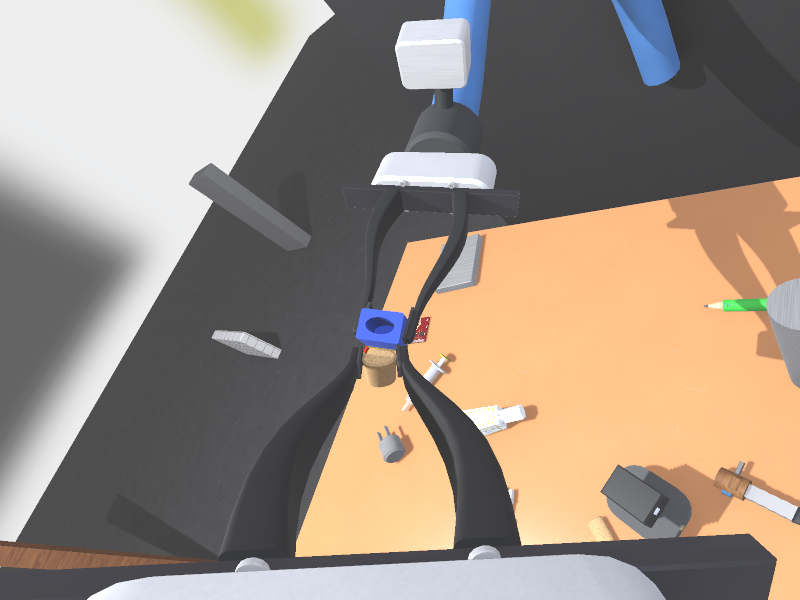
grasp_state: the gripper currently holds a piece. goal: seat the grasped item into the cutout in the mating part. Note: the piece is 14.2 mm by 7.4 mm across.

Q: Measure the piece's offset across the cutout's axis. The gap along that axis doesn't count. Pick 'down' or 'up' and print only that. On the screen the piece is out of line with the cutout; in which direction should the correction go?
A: up
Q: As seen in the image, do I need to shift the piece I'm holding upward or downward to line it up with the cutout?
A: upward
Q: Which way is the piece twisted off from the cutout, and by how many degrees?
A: Counterclockwise, 19°
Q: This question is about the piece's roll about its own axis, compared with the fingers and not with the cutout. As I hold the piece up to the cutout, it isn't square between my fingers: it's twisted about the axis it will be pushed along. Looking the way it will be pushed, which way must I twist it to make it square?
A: Clockwise
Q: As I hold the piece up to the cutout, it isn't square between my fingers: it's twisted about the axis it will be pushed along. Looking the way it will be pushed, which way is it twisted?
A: Counterclockwise
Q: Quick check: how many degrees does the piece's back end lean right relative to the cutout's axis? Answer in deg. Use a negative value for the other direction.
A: 13
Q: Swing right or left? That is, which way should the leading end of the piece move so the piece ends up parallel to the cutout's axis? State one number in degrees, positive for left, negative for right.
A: -13
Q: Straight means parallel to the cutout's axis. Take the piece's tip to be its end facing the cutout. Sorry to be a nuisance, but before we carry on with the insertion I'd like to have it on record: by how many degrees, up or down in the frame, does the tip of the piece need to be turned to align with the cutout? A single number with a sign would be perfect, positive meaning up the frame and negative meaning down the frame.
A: +5°
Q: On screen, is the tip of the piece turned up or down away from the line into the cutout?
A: down
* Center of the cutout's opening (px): (379, 325)
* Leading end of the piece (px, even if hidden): (381, 380)
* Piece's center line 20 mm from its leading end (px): (380, 369)
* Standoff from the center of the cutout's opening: 1.6 mm
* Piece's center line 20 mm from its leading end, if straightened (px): (370, 373)
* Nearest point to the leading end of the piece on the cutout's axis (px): (378, 324)
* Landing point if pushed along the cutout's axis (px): (382, 380)
